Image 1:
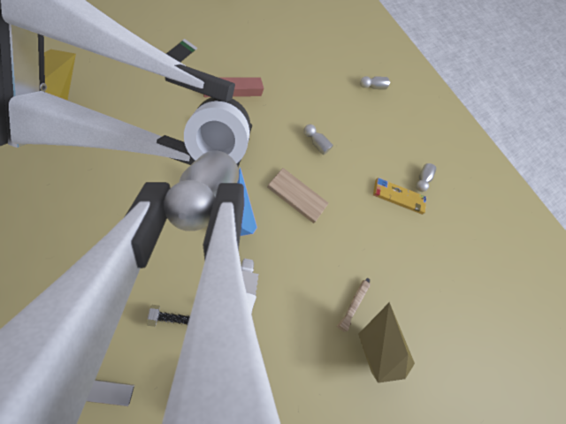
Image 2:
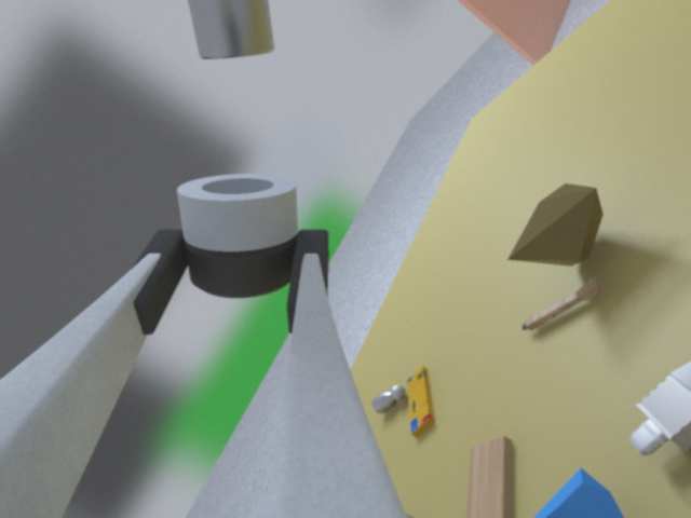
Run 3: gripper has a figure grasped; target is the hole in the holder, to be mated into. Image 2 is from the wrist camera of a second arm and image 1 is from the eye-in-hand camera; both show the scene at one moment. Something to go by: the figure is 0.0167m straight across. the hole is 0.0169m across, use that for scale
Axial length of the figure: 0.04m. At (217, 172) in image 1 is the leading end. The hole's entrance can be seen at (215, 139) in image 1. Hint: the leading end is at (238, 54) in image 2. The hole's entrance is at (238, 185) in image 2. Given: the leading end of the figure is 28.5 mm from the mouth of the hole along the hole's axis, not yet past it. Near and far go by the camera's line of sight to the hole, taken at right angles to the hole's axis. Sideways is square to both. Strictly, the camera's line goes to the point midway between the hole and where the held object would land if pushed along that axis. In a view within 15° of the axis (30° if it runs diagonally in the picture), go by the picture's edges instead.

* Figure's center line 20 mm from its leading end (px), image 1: (202, 190)
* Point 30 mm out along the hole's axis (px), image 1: (204, 166)
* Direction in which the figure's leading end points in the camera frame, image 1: [0.09, -0.41, 0.91]
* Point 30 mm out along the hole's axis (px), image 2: (225, 46)
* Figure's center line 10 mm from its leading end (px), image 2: (229, 3)
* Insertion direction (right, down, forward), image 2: [0.00, 0.92, 0.39]
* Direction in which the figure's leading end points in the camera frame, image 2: [0.08, 0.87, 0.50]
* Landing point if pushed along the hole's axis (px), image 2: (248, 181)
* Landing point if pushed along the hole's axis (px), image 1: (226, 145)
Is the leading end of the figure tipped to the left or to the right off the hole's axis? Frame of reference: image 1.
Right
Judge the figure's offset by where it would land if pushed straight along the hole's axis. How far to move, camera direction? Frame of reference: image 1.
1 mm toward the camera.
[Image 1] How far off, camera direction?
1 mm too far from the camera.
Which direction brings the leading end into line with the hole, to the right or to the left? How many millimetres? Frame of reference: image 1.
5 mm left
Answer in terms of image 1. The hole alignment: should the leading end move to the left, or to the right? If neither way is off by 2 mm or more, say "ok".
Left
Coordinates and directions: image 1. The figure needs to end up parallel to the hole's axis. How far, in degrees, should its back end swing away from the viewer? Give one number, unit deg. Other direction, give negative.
4
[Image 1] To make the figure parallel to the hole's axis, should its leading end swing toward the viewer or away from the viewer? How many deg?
4° toward
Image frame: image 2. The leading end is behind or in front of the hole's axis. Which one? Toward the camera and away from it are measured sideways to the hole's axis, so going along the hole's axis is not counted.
Behind
